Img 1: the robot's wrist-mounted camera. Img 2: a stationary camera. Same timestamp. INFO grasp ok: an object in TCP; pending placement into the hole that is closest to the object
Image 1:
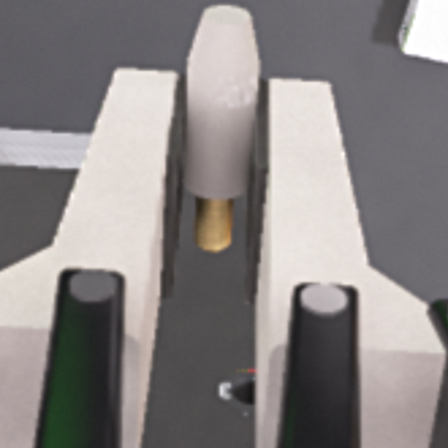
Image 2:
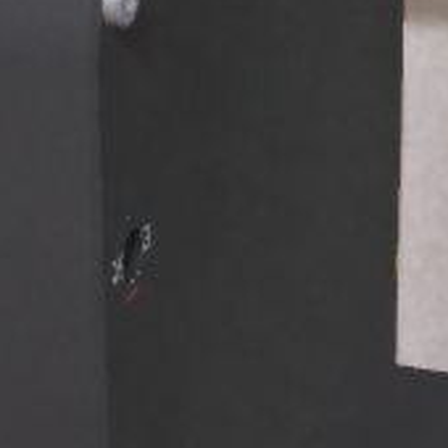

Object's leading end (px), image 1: x=211, y=243
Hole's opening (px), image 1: x=251, y=391
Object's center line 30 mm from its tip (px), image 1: x=223, y=63
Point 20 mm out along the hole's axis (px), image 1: x=260, y=290
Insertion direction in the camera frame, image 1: [-0.07, 0.89, 0.44]
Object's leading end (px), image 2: x=394, y=260
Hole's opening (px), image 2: x=132, y=255
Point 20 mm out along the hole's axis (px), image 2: x=304, y=281
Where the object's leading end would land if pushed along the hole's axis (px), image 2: x=157, y=226
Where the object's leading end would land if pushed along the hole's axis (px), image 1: x=202, y=388

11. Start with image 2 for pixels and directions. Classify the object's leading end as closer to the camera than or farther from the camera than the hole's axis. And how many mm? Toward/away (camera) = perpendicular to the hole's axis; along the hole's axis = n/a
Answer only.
Farther, 7.0 mm

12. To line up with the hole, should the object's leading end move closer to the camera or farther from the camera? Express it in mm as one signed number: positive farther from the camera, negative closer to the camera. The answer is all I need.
-7.0
